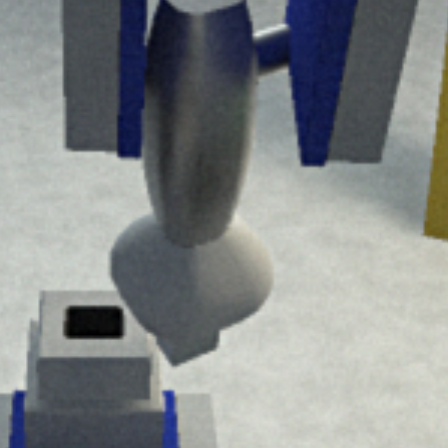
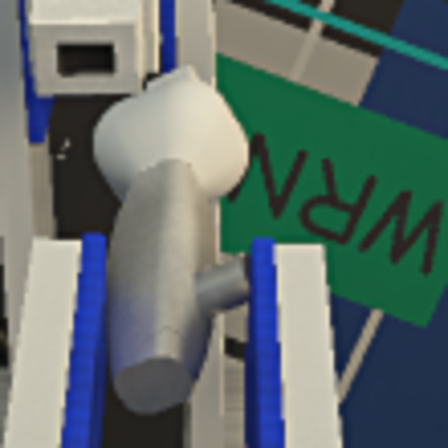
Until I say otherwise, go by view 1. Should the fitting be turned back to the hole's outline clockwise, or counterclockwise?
clockwise

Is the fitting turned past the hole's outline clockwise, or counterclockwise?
counterclockwise

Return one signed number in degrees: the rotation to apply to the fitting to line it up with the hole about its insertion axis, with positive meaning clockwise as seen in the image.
26

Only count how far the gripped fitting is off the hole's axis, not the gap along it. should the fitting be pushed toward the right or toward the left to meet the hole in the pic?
toward the left

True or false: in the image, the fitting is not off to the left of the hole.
True

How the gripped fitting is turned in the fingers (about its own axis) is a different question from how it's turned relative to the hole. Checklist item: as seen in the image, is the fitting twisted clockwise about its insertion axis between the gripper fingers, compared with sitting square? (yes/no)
No

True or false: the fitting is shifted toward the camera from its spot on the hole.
True
